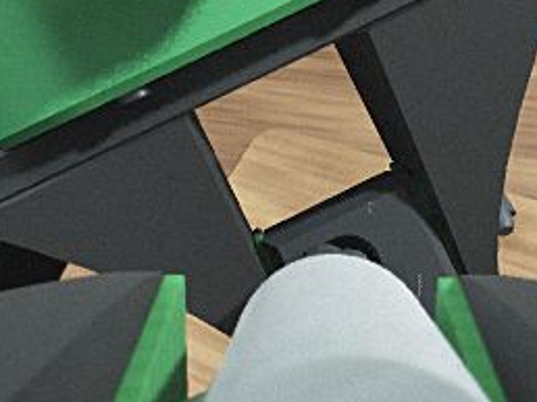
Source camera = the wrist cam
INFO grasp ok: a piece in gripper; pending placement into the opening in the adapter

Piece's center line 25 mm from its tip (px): (328, 305)
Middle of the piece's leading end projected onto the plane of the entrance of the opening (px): (322, 268)
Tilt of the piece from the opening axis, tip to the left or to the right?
Right
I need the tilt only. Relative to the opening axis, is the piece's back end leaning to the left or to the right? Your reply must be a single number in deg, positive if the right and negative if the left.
-3
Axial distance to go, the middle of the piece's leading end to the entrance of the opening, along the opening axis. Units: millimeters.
Hard to tell when looking along the axis: probably 0 to 11 mm. A look from the side would help.
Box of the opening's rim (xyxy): [315, 236, 379, 301]
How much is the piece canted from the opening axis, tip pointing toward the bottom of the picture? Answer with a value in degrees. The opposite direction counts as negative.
-1
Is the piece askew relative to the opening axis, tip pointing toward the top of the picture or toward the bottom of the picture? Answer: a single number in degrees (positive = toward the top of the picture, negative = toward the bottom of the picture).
1
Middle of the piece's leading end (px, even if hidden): (324, 272)
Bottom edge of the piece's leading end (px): (324, 293)
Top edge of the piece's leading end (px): (324, 250)
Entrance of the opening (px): (347, 269)
